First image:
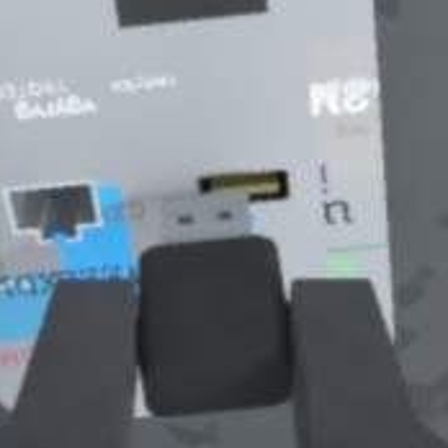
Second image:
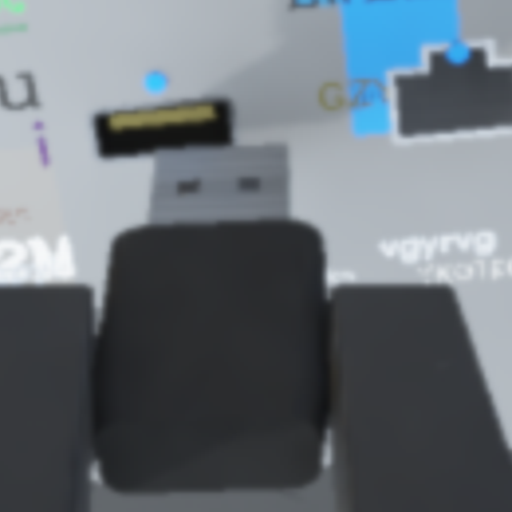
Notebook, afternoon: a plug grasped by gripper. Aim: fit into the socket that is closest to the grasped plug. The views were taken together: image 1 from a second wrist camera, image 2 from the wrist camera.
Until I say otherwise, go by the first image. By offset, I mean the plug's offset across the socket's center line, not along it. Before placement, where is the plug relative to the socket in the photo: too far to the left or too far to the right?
It's too far to the left.
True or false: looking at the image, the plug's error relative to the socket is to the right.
False
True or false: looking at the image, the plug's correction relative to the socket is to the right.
True
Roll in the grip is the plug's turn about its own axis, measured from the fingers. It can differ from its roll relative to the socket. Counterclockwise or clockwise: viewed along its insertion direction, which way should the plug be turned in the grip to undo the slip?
It should be turned clockwise in the grip.
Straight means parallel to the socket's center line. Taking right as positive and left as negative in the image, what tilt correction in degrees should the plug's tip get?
2°
